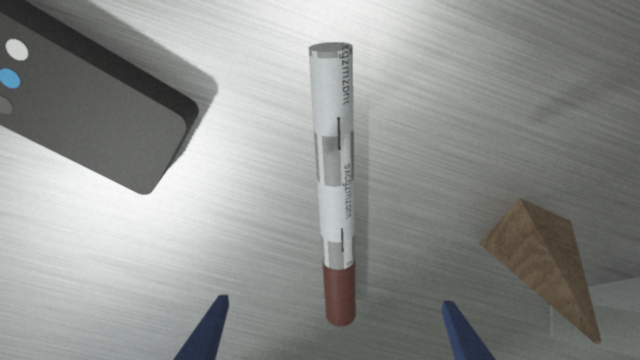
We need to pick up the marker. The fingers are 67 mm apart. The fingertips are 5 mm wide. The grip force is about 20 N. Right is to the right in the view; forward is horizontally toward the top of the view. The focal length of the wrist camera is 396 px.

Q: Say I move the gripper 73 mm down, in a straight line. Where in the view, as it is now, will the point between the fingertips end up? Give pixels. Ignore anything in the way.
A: [333, 182]

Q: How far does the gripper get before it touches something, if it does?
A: About 68 mm
